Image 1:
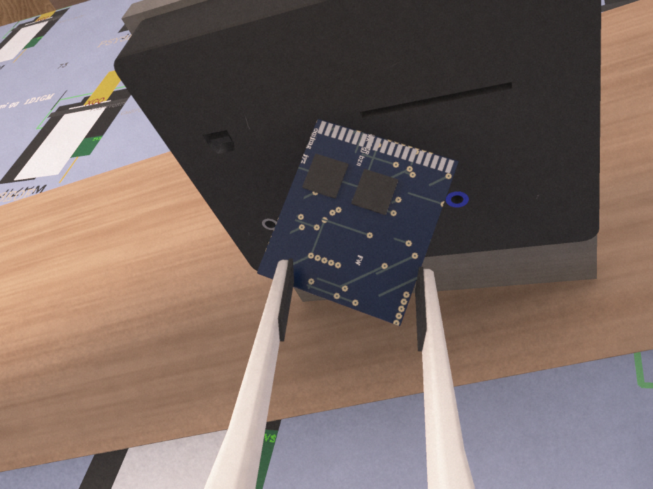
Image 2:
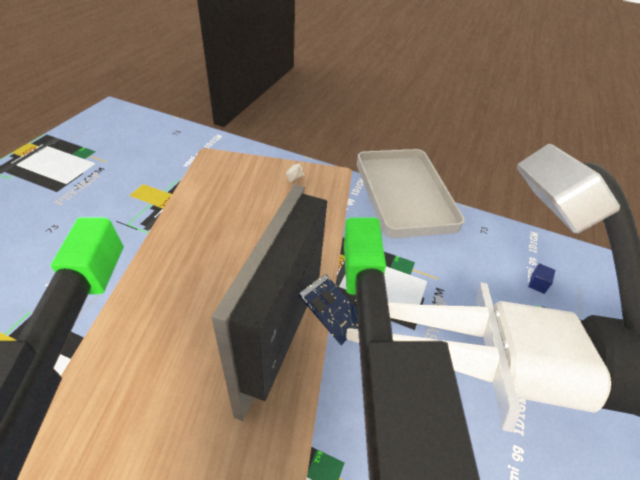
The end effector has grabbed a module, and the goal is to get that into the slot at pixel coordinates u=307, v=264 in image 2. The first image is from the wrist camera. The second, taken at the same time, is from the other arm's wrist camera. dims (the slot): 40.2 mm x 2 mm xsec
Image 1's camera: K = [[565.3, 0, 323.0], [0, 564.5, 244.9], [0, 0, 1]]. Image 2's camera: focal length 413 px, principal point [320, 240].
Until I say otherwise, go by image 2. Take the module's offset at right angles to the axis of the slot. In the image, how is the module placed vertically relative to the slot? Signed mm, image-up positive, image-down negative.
-12.5 mm

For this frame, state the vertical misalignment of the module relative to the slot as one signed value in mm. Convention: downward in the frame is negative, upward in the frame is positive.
-12.5 mm

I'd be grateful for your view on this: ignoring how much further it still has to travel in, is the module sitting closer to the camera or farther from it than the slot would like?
closer

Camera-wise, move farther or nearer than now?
Farther

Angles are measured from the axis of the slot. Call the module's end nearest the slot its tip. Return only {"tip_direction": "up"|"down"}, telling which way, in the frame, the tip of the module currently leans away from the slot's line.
{"tip_direction": "up"}

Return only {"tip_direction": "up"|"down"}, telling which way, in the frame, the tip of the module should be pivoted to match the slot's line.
{"tip_direction": "down"}

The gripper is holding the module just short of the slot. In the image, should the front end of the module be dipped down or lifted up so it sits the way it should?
down
